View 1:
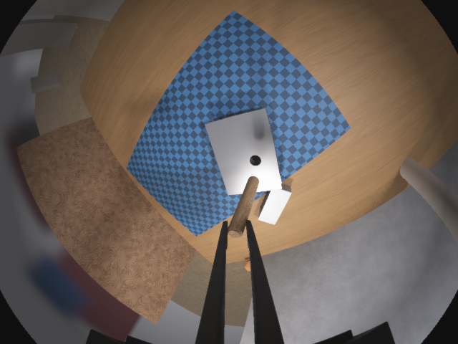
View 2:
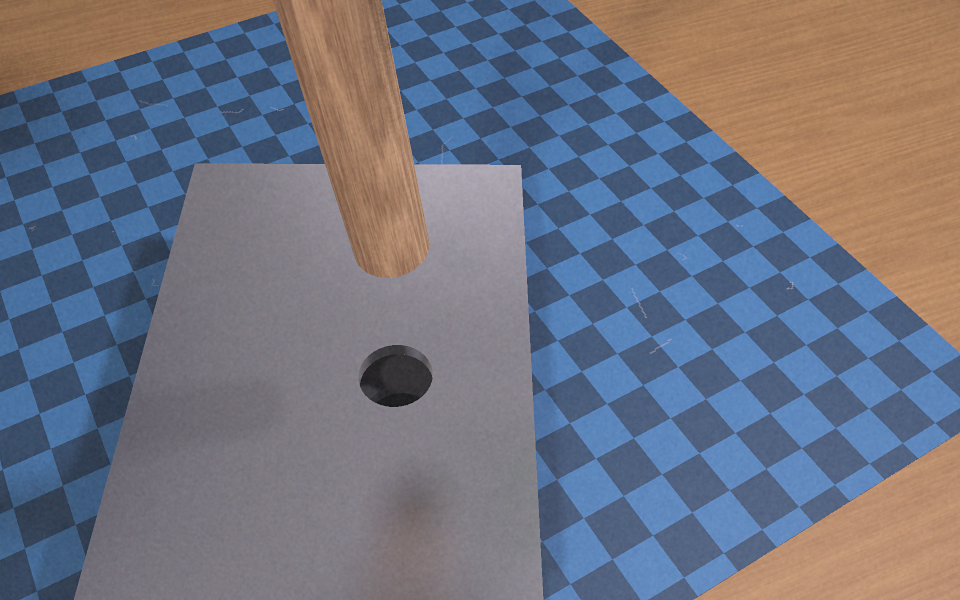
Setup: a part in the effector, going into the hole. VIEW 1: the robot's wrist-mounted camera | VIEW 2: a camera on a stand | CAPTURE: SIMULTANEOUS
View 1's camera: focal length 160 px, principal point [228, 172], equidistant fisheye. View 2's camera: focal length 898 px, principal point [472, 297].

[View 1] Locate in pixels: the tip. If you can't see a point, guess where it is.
[253, 179]

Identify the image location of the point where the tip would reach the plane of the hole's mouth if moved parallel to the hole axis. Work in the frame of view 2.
[406, 397]

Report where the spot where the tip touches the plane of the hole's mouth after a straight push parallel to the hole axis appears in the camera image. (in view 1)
[258, 164]

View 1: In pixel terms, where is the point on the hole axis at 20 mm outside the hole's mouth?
[253, 165]

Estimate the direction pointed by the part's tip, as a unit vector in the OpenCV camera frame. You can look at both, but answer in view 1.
[0.32, -0.52, 0.80]

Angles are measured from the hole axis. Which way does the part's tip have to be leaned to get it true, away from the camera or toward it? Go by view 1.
Away

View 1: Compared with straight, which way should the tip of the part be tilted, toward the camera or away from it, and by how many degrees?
Away from the camera, 7°

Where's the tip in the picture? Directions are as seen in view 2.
[393, 253]

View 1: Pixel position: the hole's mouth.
[255, 160]

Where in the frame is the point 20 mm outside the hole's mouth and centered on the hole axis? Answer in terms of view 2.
[390, 324]

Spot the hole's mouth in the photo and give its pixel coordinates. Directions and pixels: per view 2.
[395, 375]

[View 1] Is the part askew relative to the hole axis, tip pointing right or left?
Right

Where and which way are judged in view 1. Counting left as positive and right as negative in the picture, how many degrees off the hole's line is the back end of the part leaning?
2°

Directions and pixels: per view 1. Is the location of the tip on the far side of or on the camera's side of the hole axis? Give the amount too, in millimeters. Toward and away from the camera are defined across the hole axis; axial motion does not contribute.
Far side, 4 mm

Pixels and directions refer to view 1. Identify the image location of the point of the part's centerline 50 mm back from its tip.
[244, 207]

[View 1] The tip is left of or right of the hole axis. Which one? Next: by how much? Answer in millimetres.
Right, 5 mm

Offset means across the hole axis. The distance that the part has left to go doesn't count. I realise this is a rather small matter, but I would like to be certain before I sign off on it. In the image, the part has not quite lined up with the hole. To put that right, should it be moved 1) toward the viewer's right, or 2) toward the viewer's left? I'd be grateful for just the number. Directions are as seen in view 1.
2

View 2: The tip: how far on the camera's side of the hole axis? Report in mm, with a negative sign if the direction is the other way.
6

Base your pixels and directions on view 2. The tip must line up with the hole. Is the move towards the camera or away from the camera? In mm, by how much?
Away, 6 mm
